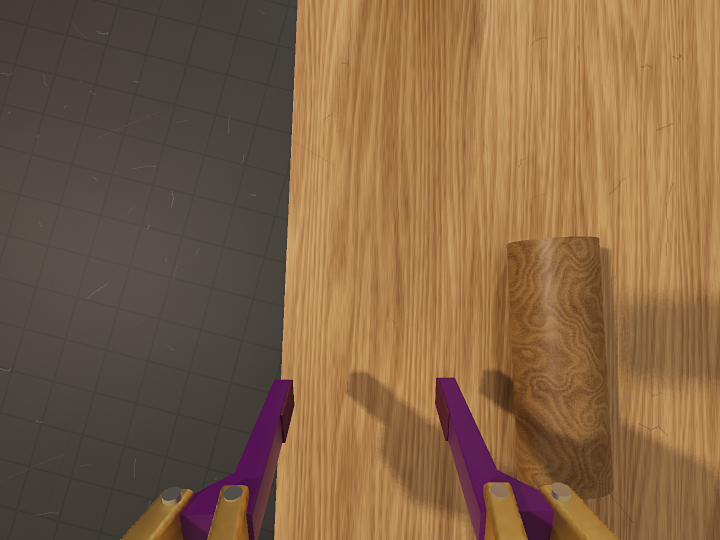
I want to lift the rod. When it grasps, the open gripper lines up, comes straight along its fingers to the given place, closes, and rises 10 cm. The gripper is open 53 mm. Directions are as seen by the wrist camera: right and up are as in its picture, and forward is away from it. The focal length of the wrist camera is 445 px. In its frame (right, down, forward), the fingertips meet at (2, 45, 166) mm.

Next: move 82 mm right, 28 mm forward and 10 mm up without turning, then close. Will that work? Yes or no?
Yes
